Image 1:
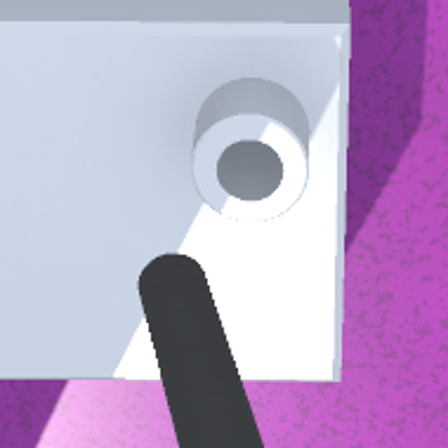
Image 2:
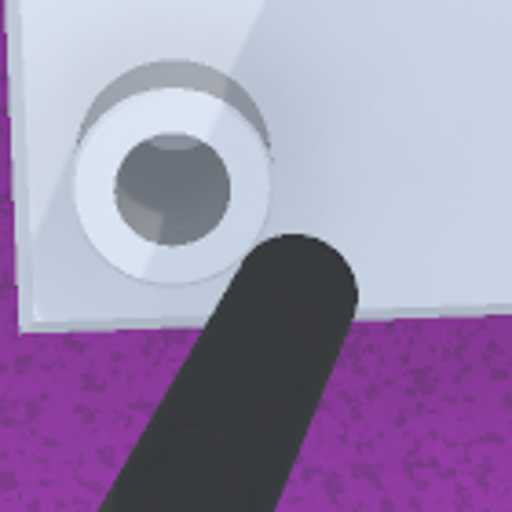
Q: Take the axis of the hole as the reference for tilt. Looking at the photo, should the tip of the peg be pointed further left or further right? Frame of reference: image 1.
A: It should be pointed further right.
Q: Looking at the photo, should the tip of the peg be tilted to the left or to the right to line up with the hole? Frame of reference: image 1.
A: To the right.
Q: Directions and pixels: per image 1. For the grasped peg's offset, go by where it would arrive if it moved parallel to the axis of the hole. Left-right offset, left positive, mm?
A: 8.1 mm
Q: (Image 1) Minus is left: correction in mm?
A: 8.1 mm
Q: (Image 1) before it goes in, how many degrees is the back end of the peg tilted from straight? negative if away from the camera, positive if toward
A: +4°
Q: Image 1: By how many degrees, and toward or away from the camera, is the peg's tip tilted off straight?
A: 4 degrees, away from the camera.
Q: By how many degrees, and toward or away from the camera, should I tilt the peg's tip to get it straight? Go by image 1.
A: 4 degrees, toward the camera.
